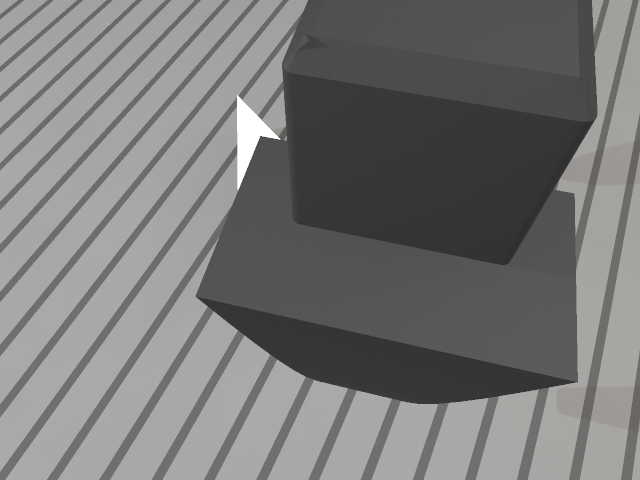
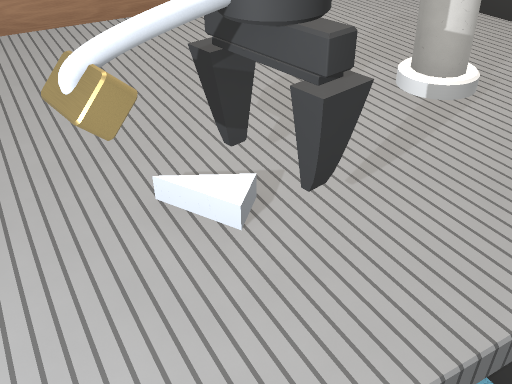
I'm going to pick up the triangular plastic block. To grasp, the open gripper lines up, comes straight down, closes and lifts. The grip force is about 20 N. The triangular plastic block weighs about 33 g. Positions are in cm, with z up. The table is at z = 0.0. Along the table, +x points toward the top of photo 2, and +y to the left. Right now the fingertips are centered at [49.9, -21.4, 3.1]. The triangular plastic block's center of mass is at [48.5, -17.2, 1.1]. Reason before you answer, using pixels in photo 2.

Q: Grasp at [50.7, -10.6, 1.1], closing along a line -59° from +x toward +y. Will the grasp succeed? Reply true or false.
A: Open fingertips: [84, 196] and [181, 167]
Their height above the table: 1.1 cm
Way in: clear.
Between the pads: nothing. They close 0.8 cm to the side of it.
Answer: false
